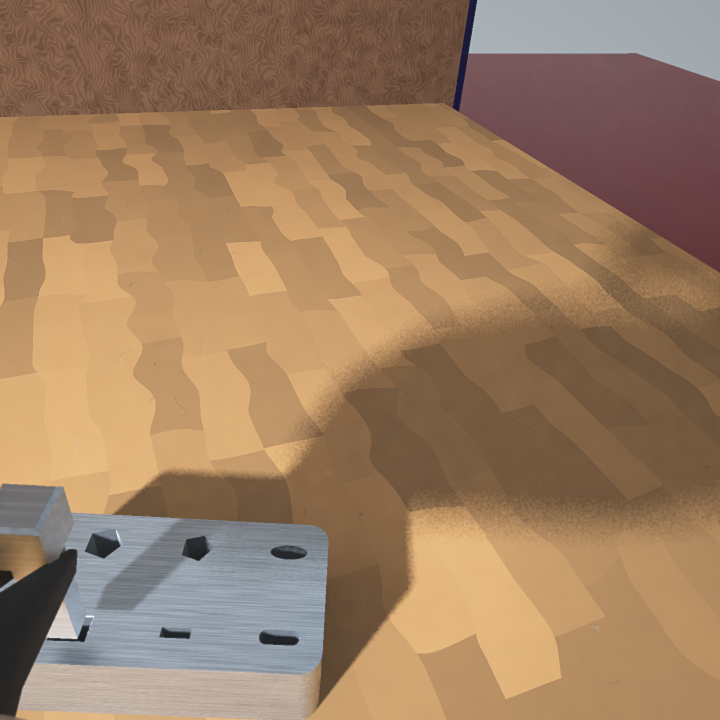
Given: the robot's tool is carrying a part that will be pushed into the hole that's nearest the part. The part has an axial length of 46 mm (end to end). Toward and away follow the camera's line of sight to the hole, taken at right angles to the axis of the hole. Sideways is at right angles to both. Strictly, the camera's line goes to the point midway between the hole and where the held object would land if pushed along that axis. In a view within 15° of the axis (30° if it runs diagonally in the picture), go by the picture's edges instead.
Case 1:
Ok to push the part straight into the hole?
Not yet. Move the part 1 mm right and 4 mm farther from the camera. Then slide it straight in.
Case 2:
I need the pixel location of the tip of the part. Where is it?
(63, 625)
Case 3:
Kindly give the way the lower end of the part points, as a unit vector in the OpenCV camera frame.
[-0.08, 0.80, 0.60]
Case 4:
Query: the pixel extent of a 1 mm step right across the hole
4.4
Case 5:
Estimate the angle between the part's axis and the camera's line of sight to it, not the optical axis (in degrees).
35°
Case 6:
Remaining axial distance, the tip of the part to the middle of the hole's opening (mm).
8 mm
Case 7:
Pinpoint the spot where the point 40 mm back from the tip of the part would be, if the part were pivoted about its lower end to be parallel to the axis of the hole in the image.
(24, 523)
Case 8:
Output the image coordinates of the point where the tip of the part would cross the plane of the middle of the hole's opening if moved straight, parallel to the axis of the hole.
(69, 642)
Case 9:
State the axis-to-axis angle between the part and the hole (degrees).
0°
